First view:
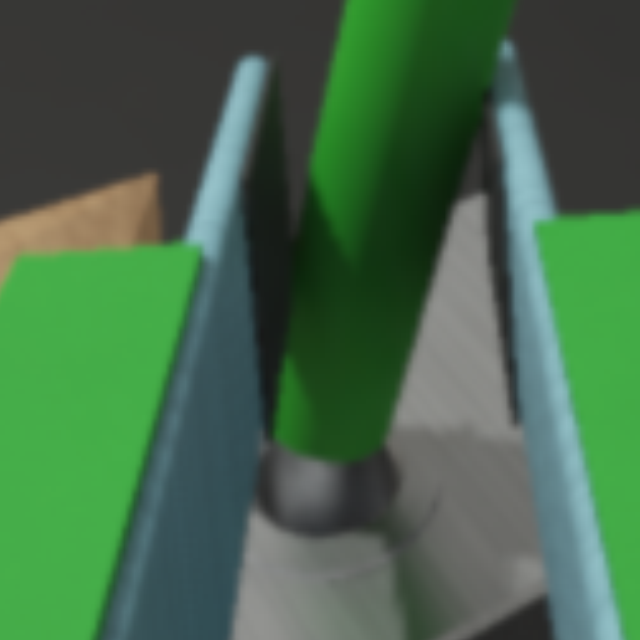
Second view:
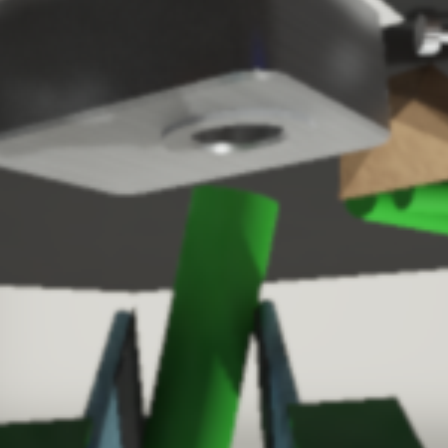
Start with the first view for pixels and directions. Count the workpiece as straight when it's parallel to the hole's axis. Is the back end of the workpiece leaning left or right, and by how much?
Right, 15°

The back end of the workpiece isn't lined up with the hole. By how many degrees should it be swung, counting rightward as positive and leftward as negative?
-15°

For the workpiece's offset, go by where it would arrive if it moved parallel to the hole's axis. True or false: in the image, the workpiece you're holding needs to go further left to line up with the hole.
True

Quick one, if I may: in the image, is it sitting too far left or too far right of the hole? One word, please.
right
